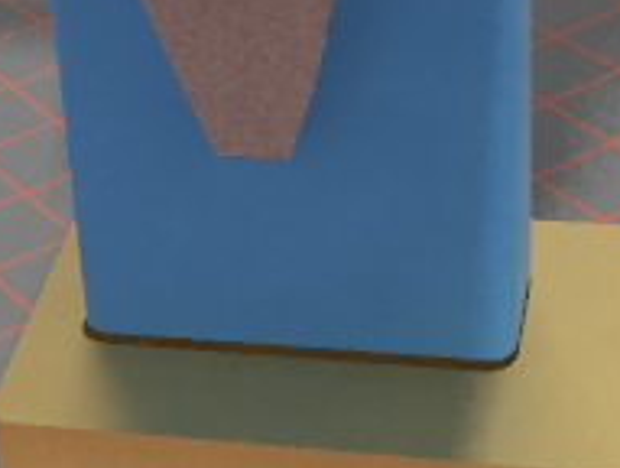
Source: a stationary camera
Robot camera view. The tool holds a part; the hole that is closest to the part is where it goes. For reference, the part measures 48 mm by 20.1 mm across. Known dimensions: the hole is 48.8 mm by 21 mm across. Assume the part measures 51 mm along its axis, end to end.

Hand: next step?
It's lined up and straight, so slide it straight in.
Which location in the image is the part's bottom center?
(306, 295)
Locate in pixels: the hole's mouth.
(305, 302)
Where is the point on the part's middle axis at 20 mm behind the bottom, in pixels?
(298, 145)
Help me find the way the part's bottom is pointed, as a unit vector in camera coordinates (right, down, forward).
[0.14, 0.84, 0.53]
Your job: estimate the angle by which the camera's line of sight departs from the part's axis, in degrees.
55 deg
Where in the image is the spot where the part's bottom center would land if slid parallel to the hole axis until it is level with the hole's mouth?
(307, 303)
